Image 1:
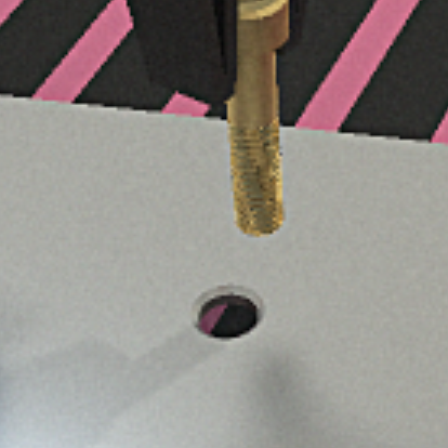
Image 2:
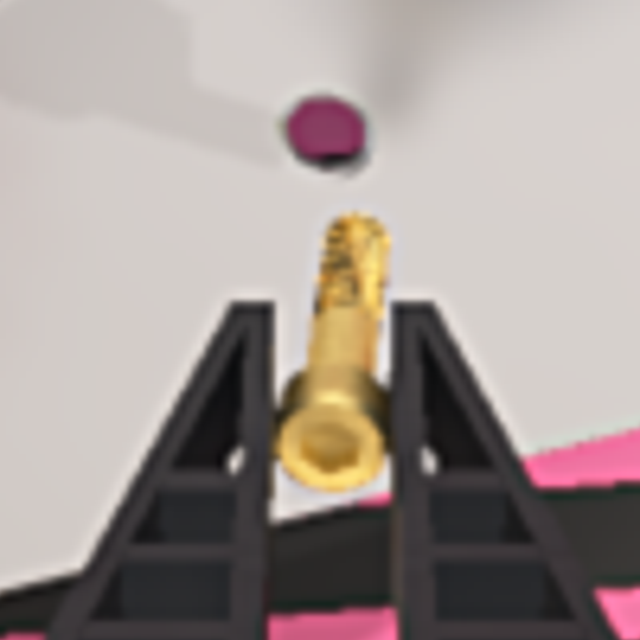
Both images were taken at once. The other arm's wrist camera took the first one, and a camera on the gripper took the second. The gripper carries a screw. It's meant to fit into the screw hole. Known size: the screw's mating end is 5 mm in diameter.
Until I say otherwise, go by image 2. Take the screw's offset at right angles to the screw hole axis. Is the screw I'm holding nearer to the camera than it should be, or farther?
It's farther than it should be.
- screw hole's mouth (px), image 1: [227, 311]
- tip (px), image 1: [259, 221]
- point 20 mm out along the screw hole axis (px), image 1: [209, 169]
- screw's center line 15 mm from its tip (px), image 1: [252, 102]
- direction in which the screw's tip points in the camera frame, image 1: [0.00, 0.71, 0.70]
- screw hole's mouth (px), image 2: [324, 139]
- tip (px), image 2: [357, 240]
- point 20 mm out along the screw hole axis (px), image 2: [291, 266]
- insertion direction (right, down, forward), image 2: [0.11, -0.53, 0.84]
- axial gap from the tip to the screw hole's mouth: 11 mm
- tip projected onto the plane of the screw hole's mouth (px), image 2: [372, 170]
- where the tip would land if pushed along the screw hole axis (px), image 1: [267, 298]
